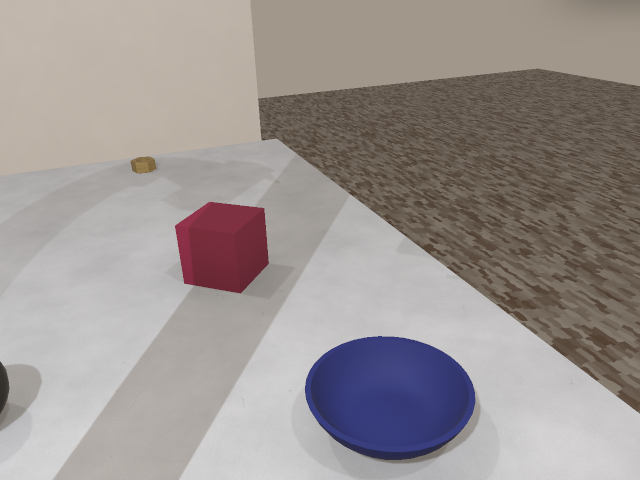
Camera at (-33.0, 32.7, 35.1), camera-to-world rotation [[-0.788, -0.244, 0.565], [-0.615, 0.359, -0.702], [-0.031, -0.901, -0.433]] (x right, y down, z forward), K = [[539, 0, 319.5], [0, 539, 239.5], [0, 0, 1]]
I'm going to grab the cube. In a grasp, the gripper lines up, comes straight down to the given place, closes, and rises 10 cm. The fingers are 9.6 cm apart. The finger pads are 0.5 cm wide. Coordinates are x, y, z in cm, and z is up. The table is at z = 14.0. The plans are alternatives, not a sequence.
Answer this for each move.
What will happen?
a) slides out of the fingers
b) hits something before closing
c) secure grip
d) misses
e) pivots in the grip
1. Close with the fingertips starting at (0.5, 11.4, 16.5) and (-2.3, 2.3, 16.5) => a
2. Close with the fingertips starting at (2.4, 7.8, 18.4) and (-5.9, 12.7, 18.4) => a
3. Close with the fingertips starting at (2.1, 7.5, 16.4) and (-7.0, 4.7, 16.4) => c
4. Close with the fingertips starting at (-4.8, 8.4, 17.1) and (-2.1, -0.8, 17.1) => b
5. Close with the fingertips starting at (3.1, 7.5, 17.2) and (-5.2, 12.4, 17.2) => a
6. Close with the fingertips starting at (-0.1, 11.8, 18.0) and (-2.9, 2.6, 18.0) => a
